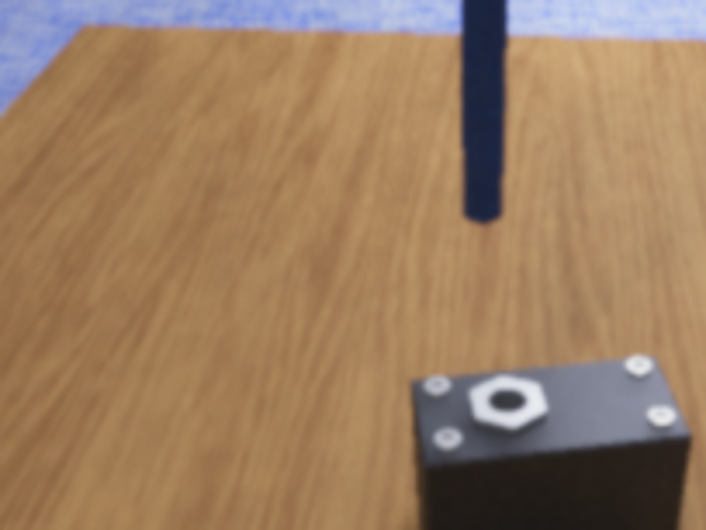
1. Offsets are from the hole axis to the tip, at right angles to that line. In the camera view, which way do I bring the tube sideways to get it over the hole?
To the right
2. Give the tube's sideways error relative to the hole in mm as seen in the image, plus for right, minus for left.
-5 mm
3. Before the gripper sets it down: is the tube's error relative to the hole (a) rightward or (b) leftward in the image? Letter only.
b
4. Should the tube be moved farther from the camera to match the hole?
No
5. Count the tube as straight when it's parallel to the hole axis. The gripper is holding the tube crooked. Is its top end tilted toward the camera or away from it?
toward
